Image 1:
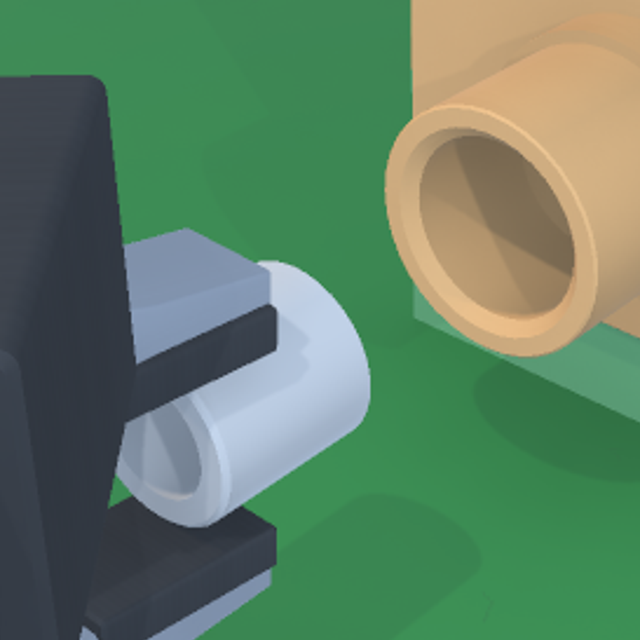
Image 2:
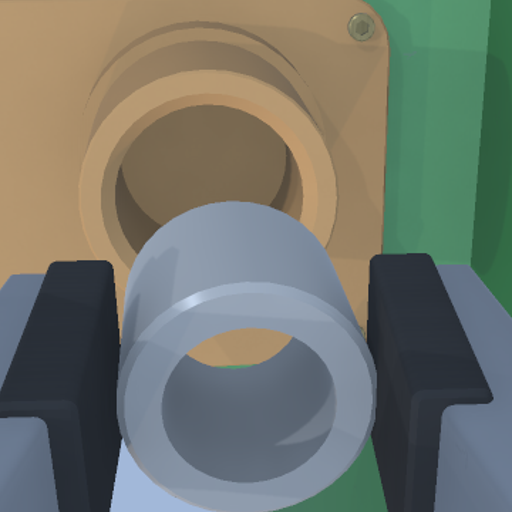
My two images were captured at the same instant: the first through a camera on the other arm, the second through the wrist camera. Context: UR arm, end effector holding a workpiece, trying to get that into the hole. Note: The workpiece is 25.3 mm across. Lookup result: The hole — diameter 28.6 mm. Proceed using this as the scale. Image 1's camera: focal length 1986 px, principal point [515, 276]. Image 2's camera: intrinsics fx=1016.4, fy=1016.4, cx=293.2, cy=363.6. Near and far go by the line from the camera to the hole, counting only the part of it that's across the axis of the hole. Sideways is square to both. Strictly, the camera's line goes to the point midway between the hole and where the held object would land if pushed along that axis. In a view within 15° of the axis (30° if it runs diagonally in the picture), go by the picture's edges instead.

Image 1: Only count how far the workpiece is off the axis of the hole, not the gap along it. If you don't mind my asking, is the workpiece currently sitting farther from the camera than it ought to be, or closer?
farther
